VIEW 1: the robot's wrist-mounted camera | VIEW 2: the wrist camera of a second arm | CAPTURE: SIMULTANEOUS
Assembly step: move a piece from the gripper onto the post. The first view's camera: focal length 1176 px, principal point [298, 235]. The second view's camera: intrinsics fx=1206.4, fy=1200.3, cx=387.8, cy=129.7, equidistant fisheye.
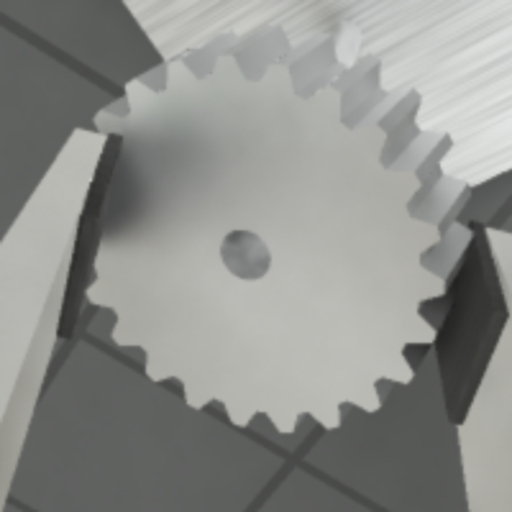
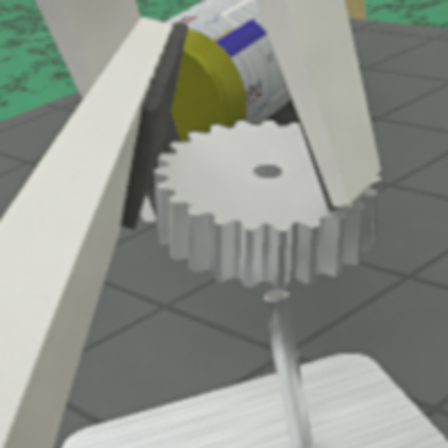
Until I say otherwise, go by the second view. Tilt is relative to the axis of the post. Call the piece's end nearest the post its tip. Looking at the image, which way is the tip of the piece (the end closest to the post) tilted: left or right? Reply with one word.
left
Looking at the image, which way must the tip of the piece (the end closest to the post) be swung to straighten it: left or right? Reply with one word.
right
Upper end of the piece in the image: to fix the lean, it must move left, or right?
left
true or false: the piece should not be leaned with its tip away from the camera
true
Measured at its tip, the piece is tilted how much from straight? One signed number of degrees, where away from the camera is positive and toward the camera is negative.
+9°
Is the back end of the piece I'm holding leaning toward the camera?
Yes.
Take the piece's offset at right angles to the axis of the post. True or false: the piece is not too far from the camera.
False
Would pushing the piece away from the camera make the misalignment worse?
Yes
